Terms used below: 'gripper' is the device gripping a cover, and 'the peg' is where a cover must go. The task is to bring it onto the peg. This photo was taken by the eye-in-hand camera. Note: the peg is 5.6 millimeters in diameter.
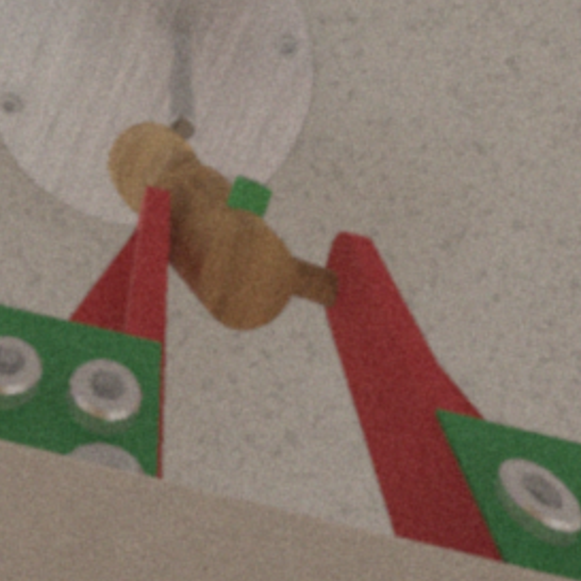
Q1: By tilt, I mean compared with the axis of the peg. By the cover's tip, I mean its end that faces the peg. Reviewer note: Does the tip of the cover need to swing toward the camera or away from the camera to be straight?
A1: The tip needs to swing 11° toward the camera.
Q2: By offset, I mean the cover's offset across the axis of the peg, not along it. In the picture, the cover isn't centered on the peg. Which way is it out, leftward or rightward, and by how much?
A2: Leftward, 6.5 mm
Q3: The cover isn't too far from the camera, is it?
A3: Yes, it is.
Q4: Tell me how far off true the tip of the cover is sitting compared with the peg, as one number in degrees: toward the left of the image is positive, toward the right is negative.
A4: 16°
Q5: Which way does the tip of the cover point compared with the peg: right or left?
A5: Left
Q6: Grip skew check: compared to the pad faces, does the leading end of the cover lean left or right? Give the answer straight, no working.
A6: Left
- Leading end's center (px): (146, 161)
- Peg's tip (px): (182, 128)
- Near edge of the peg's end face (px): (182, 118)
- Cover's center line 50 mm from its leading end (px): (244, 274)
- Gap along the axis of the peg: 5.0 mm
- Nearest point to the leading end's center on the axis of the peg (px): (182, 139)
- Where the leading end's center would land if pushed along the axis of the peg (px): (148, 150)
